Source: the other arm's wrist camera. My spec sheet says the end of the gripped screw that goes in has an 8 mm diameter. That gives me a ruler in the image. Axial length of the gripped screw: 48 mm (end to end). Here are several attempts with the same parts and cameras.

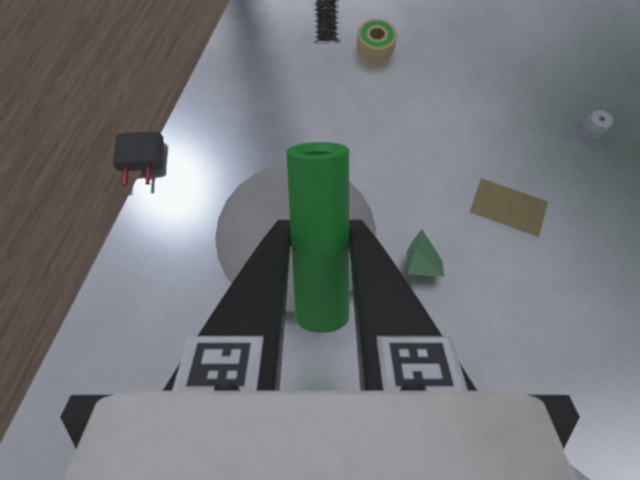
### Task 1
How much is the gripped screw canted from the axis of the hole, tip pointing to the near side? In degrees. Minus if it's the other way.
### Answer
1

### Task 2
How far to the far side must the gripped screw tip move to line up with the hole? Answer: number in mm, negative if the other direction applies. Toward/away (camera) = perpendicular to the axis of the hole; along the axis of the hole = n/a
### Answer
-6

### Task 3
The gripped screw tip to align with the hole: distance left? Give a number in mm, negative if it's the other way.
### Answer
3

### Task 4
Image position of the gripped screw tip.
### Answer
(326, 43)

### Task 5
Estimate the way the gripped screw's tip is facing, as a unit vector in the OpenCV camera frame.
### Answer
[0.02, 0.92, 0.40]

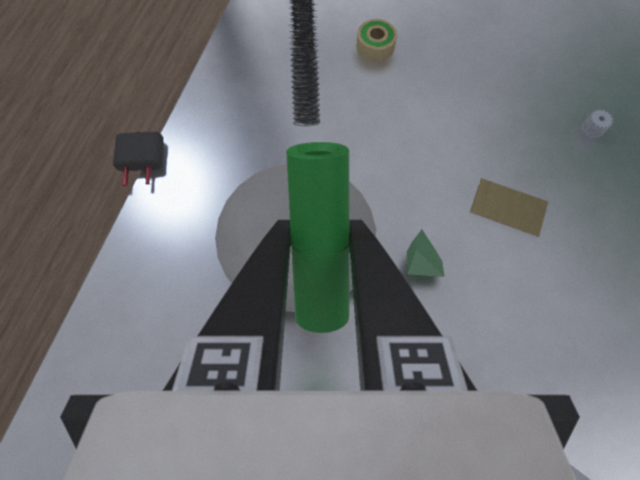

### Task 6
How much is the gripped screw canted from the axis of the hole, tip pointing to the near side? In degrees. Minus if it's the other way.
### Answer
0

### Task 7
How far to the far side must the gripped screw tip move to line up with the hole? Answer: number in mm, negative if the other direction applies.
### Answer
5

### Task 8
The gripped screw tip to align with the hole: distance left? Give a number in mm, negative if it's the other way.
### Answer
-3

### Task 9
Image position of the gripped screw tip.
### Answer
(306, 123)

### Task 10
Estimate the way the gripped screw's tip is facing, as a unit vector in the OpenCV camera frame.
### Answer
[0.02, 0.91, 0.42]

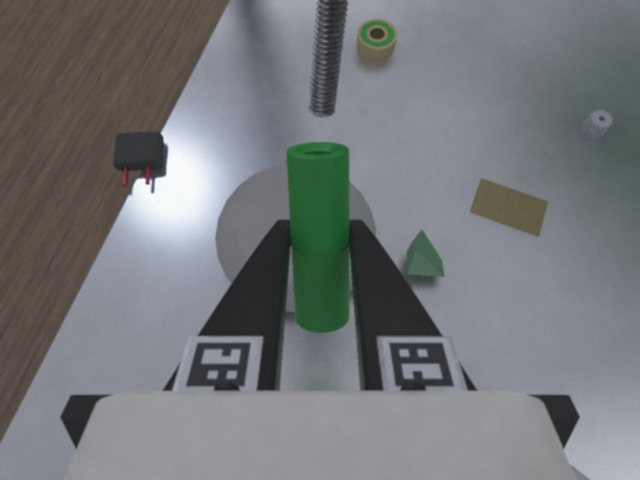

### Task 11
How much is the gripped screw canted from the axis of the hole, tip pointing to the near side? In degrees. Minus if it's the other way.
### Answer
-19

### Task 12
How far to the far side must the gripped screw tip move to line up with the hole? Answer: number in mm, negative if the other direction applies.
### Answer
-1

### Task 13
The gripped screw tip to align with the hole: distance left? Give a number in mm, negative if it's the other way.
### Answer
1

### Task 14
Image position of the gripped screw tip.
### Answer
(321, 111)

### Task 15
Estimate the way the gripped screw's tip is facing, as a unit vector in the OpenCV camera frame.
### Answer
[-0.09, 0.72, 0.69]
